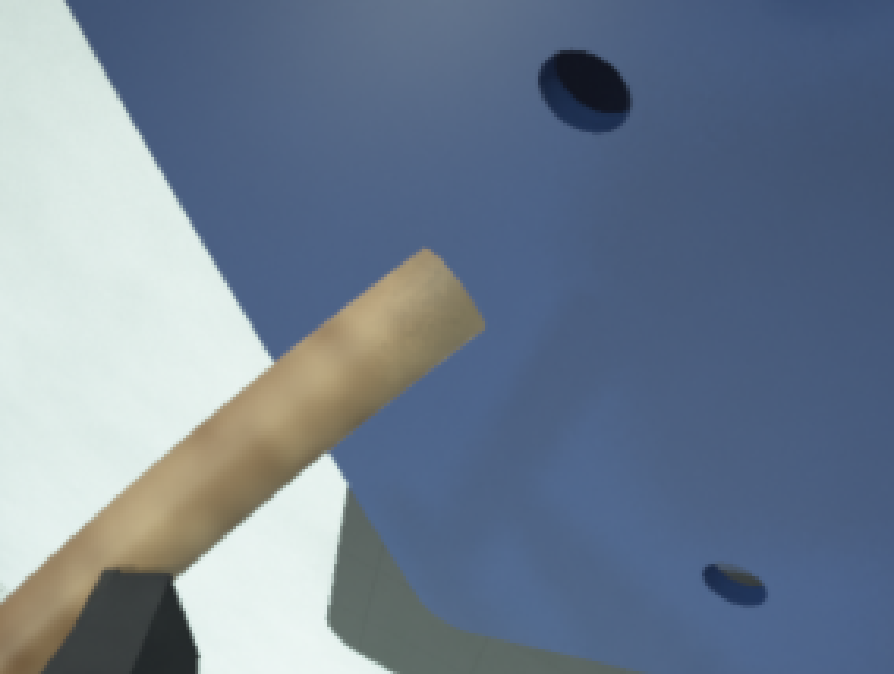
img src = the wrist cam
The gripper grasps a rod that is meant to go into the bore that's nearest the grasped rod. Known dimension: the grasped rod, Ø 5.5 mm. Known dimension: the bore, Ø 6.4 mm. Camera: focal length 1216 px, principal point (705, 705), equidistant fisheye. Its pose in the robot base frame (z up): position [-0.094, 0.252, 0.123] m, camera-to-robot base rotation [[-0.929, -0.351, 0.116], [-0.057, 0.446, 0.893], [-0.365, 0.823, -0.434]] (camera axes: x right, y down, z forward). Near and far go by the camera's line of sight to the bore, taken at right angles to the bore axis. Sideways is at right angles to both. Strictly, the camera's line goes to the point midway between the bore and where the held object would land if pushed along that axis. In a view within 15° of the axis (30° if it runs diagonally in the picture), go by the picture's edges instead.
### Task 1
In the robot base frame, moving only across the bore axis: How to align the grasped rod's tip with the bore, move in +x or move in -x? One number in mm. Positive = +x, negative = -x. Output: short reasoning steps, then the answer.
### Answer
Move right ≈ -1.2 mm, along [-0.85, 0.52, 0.00]
Move away from the camera ≈ 1.0 mm, along [0.52, 0.85, 0.00]
x: -1.2 × -0.85 + 1.0 × 0.52 = 1.5 mm
Final answer: 1.5
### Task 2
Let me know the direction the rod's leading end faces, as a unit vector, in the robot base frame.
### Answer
[-0.47, -0.23, -0.85]
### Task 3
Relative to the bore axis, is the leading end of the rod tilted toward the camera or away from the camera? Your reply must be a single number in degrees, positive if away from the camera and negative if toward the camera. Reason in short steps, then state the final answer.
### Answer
If it were straight, the rod would be seen about 53° from end-on
It's seen about 81° from end-on
Its back end leans 81 - 53 = 28° away from the camera, so its leading end points toward the camera
Final answer: -28
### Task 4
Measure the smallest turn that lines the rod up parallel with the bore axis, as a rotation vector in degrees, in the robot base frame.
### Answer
[14, -28, 0]
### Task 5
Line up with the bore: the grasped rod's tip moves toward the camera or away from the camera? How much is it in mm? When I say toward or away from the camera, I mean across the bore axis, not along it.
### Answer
away, 1.0 mm
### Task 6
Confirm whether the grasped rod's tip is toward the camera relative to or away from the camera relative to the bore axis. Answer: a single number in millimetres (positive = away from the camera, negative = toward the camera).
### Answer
-1.0
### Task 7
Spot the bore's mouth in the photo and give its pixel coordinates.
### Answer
(584, 92)
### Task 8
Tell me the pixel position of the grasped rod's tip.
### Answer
(453, 289)
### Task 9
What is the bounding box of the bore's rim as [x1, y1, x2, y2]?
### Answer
[538, 49, 630, 133]
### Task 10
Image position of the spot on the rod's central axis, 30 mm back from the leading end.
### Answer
(20, 653)
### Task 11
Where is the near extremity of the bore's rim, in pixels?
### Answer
(608, 62)
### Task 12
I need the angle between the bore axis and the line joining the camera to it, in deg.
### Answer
42 degrees
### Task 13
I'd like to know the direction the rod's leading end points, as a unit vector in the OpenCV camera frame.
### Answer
[0.76, -0.64, 0.11]
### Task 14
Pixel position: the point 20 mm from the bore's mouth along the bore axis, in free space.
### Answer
(423, 291)
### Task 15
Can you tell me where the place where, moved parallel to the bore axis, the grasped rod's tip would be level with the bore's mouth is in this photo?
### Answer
(606, 95)
